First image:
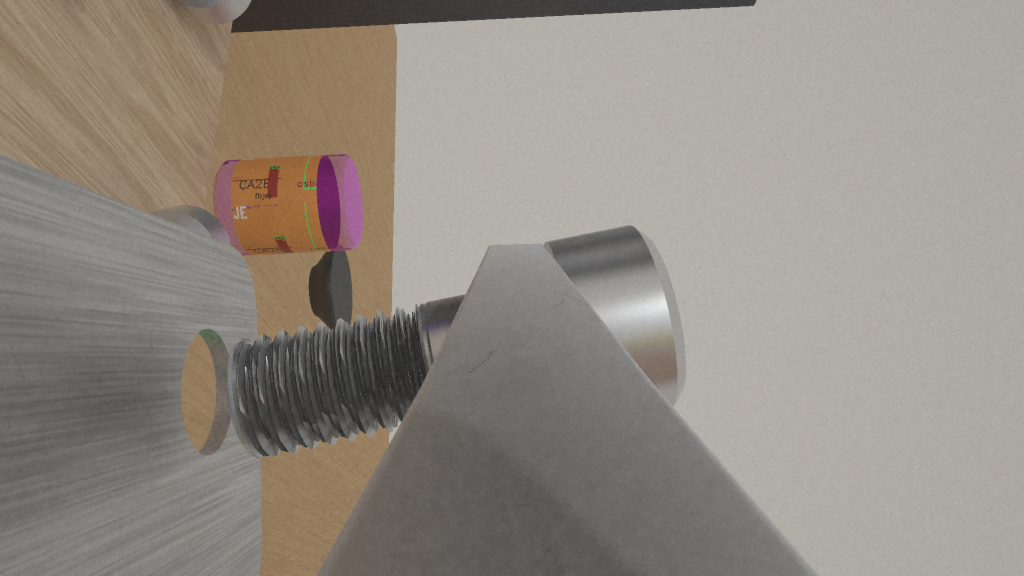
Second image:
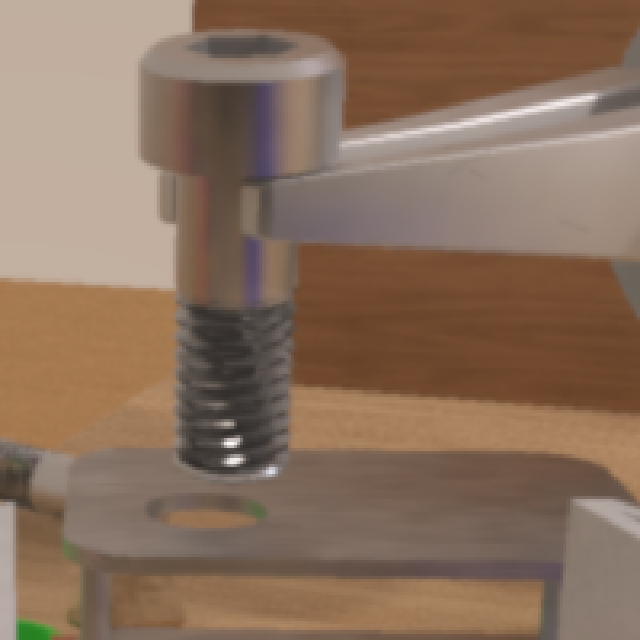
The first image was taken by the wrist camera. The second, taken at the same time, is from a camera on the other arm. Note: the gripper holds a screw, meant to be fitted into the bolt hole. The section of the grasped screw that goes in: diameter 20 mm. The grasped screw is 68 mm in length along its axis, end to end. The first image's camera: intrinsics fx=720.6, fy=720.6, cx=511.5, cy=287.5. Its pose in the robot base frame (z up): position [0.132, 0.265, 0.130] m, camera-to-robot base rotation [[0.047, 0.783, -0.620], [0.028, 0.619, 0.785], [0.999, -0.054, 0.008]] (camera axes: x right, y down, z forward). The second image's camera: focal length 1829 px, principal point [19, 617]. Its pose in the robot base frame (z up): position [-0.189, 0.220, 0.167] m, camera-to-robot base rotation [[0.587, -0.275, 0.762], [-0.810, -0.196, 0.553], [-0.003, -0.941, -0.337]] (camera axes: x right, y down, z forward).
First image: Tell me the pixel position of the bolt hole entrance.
[209, 391]
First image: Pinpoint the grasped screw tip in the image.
[248, 399]
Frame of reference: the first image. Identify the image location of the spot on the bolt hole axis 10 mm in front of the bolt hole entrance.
[269, 387]
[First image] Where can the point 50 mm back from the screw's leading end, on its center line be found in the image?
[552, 336]
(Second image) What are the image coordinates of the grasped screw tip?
[231, 462]
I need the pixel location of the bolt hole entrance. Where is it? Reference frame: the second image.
[205, 510]
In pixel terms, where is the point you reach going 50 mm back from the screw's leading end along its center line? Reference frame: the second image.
[238, 164]
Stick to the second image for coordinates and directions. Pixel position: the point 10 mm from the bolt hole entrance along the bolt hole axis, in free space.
[207, 452]
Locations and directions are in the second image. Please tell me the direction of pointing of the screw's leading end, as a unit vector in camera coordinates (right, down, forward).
[0.03, 0.88, 0.47]
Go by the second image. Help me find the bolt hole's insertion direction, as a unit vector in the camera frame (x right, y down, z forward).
[0.00, 0.94, 0.34]
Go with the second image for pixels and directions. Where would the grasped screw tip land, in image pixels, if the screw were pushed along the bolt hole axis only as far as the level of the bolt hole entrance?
[229, 507]
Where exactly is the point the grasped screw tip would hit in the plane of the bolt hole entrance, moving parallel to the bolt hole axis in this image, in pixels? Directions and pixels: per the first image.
[199, 401]
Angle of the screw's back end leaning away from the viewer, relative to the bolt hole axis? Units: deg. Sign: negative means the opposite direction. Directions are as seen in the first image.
1
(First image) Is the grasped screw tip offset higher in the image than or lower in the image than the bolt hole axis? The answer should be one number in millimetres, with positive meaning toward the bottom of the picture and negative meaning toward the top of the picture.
1.7
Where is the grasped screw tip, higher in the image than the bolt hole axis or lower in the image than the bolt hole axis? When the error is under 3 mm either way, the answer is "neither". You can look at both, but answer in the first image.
neither
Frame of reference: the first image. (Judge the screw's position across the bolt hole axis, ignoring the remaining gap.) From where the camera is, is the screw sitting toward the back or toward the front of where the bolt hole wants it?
front
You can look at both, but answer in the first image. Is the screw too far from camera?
No
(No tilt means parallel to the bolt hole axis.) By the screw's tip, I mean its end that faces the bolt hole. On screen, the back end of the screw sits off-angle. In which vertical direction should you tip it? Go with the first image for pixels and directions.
Down
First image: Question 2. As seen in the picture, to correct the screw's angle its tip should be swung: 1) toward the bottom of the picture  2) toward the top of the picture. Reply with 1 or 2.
2
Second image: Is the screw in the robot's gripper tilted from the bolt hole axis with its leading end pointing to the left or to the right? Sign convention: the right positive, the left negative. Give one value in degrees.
1
